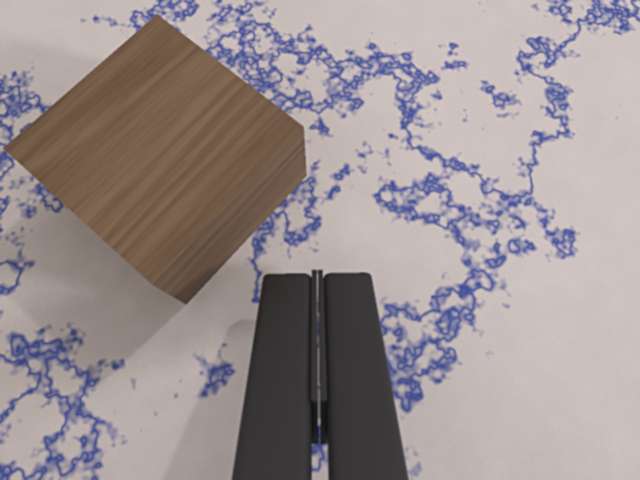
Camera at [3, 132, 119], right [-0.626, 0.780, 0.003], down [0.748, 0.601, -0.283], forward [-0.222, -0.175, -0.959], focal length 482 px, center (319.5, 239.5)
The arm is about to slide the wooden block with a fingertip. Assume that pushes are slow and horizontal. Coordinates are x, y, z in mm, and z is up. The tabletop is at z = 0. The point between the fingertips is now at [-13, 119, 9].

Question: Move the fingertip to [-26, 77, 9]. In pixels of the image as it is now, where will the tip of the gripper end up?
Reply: [222, 146]

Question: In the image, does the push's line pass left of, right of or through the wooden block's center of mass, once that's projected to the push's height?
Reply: Right of it

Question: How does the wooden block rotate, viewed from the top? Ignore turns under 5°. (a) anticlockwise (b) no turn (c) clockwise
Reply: a

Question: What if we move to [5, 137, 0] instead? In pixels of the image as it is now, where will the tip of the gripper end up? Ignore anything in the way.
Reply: [332, 401]

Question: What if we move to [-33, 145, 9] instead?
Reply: [463, 290]

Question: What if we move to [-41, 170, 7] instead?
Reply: [567, 335]

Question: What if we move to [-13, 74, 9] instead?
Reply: [177, 177]

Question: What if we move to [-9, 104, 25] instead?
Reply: [250, 240]
